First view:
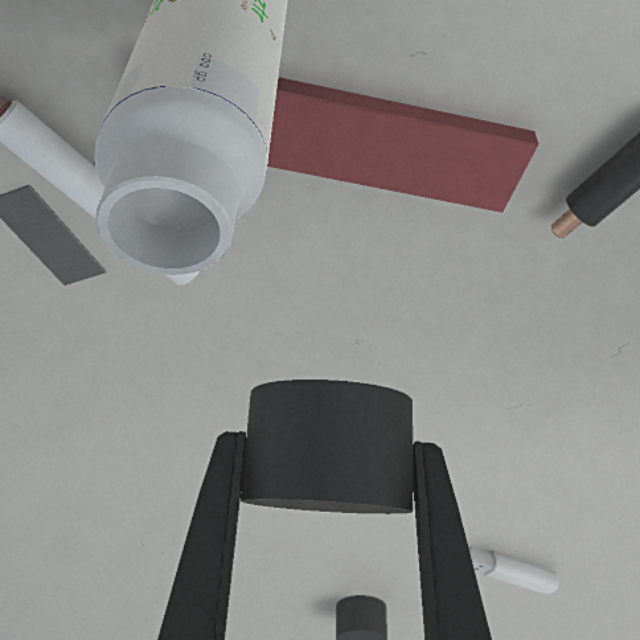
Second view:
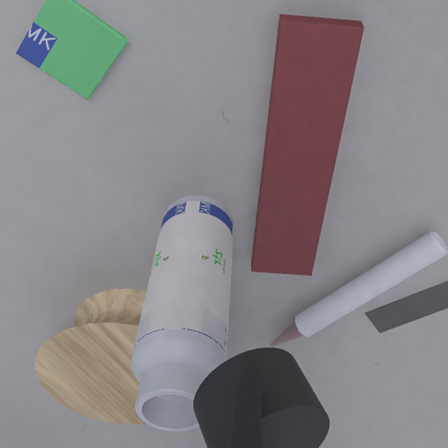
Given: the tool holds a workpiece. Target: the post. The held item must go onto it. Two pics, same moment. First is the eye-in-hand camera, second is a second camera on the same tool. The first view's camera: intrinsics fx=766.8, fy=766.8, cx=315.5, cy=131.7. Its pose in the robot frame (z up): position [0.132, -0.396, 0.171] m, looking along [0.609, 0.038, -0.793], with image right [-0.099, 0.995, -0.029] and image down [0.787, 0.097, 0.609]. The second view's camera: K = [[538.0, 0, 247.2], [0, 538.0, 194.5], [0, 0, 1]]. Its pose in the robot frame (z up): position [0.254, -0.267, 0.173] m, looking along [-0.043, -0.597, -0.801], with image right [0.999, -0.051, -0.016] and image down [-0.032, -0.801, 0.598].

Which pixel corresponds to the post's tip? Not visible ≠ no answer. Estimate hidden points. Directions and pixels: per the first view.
[164, 230]

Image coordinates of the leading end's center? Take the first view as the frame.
[331, 396]

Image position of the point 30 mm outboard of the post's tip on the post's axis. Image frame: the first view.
[121, 392]

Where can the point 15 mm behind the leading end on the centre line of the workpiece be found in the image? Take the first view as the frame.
[327, 493]

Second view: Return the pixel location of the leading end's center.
[246, 387]

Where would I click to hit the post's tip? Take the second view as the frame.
[172, 412]

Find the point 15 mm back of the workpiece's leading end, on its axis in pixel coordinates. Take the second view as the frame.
[271, 440]

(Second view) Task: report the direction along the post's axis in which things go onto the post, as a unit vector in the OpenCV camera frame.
[0.02, -0.60, 0.80]

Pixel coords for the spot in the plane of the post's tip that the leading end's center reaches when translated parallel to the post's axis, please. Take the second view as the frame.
[247, 346]

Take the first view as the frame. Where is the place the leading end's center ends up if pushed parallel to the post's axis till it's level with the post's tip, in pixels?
[332, 338]

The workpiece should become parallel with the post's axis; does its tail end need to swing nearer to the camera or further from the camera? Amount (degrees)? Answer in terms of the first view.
nearer, 23 degrees

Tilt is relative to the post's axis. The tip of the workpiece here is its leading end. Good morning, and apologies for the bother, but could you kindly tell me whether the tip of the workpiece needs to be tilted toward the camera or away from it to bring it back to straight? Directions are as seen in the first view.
Away

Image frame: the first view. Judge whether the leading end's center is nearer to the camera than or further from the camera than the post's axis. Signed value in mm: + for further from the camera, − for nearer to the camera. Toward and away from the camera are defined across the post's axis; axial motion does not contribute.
23

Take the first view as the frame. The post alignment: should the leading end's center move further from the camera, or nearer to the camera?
nearer

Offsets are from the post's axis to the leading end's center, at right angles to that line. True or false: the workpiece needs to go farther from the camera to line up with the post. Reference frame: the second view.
True

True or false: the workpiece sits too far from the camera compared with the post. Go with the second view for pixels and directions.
False

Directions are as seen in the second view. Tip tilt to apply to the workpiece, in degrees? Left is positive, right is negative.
-23°

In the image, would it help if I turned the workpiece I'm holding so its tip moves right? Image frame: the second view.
Yes
